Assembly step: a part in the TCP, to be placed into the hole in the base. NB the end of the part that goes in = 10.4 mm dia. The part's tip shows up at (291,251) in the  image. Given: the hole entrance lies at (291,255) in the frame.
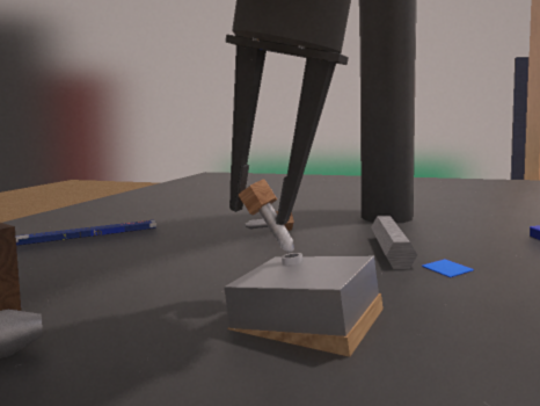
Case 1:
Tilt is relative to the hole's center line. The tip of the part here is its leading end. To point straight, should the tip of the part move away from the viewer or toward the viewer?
away
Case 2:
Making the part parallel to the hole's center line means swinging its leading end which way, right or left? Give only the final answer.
left
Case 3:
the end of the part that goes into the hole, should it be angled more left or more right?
left
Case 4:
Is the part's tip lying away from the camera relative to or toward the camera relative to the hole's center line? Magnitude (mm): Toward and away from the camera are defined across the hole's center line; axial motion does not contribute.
Unclear from this view: somewhere between 6.0 mm toward and 8.0 mm away. I'd look again from closer, or from another side.
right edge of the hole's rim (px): (299,254)
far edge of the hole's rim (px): (291,253)
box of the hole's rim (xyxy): [284, 253, 299, 257]
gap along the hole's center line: 3.0 mm
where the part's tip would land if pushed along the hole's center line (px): (292,255)
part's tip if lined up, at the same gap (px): (291,251)
